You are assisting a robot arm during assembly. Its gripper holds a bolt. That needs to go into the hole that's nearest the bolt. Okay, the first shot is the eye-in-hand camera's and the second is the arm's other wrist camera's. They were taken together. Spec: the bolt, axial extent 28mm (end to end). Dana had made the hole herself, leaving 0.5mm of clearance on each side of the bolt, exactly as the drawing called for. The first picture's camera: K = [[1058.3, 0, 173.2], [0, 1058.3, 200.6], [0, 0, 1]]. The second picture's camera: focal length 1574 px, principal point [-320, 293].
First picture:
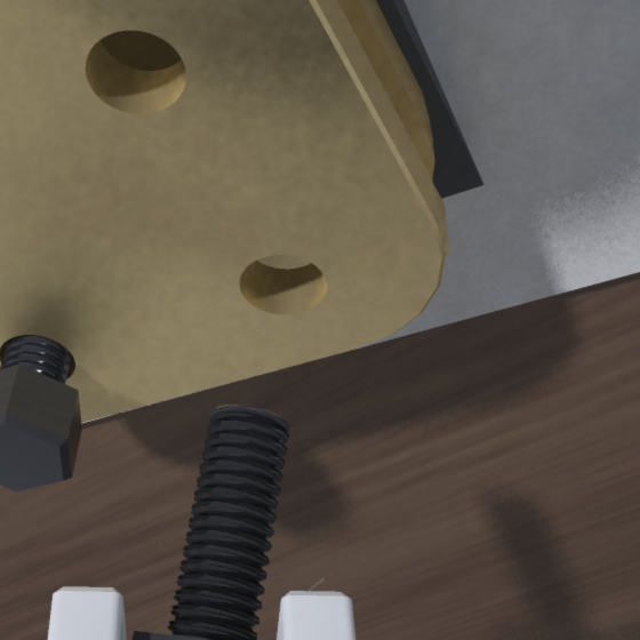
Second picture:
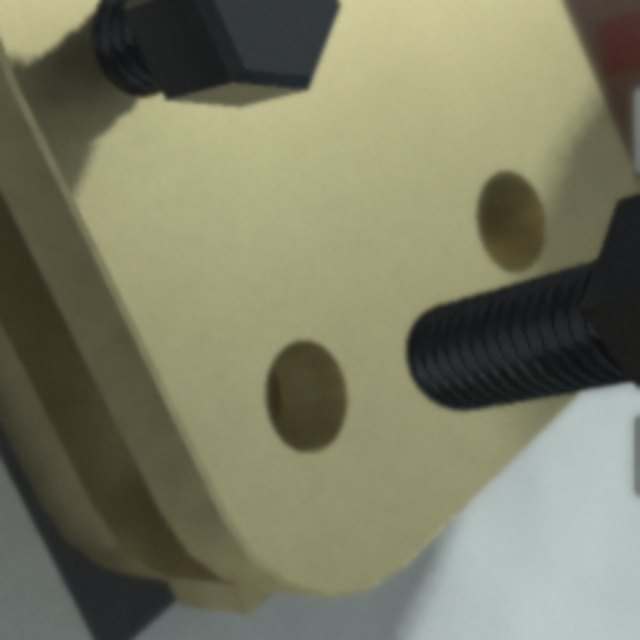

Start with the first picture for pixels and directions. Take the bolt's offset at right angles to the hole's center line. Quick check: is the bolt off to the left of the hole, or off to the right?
It's off to the left.

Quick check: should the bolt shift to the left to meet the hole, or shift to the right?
It should shift to the right.

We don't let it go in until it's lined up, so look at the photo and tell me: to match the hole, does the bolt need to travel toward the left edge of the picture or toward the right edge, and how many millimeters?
Toward the right edge, 2 mm

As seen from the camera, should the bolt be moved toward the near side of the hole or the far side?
near

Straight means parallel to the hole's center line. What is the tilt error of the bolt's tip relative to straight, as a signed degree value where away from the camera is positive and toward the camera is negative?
-16°

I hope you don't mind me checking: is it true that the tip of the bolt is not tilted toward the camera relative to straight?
No

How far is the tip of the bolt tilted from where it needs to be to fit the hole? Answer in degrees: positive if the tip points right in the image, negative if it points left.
+6°
